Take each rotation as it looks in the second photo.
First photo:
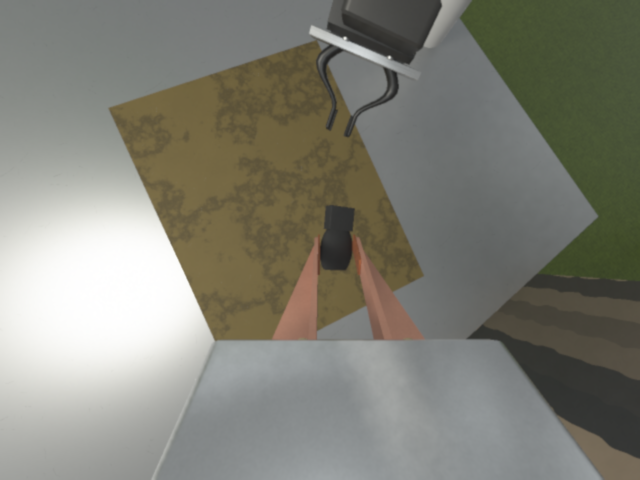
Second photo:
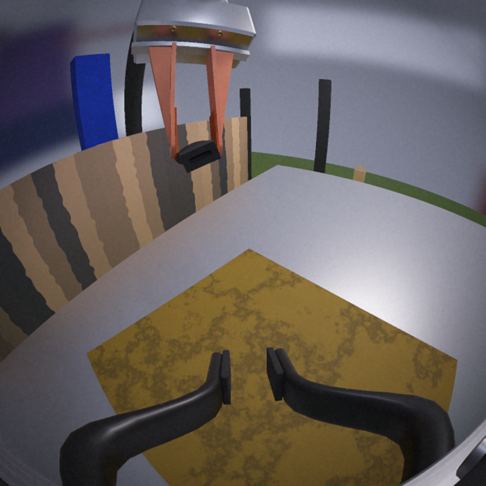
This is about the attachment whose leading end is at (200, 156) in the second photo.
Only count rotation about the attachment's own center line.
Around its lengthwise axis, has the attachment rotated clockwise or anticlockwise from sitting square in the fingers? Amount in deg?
Anticlockwise, 24.3°
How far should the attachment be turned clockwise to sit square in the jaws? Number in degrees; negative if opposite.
24.3
